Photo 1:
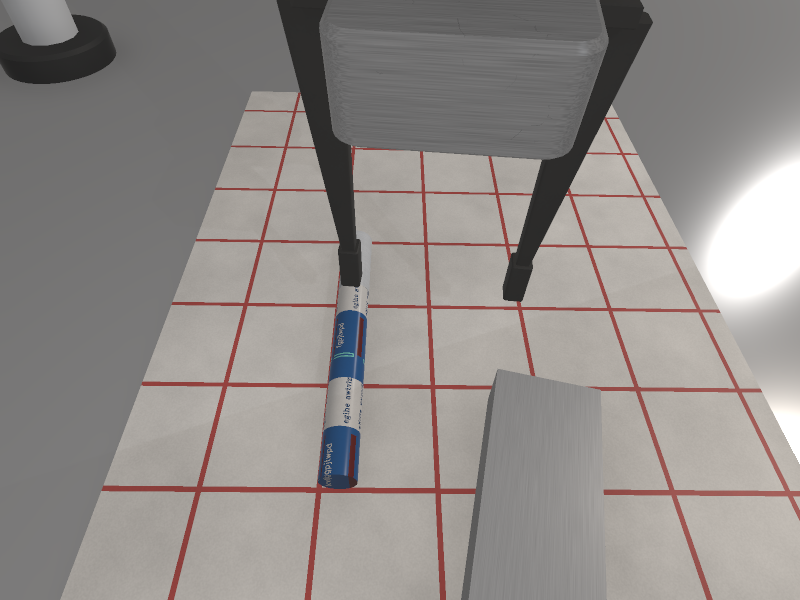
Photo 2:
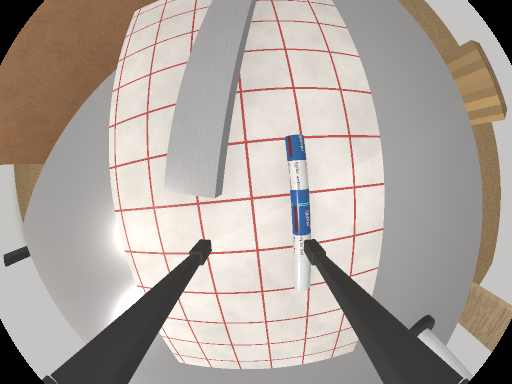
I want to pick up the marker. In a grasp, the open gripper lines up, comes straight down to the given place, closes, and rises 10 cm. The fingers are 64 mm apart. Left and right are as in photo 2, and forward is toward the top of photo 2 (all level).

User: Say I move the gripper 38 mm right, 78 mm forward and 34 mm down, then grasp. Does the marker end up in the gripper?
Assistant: Yes.

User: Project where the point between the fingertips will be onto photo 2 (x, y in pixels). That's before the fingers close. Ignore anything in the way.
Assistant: [303, 139]

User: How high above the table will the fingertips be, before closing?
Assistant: 6 mm

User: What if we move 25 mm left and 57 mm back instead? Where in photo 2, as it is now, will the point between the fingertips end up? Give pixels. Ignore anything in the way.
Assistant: [227, 306]

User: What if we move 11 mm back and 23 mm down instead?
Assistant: [257, 248]

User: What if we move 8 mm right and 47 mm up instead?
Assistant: [276, 287]

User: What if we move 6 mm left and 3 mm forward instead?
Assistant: [249, 242]
